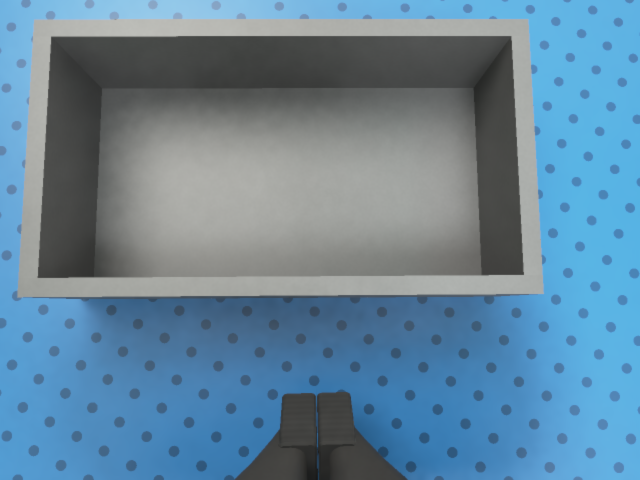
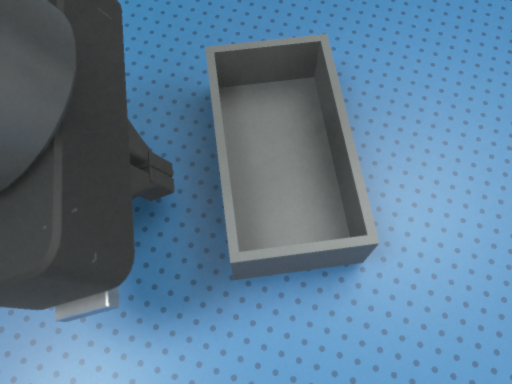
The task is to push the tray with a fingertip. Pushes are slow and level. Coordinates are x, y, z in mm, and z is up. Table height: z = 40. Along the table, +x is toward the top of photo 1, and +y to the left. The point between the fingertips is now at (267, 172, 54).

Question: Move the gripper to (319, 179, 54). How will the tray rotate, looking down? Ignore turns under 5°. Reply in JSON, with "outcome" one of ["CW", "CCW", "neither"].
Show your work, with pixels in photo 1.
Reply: The push goes from (316, 418) to (289, 201).
In photo 1, it goes mostly up.
The center of mass is at (286, 175).
The push's line passes through the center of mass.
Pushing up, through the center of mass, slides it with almost no turn.
Answer: {"outcome": "neither"}
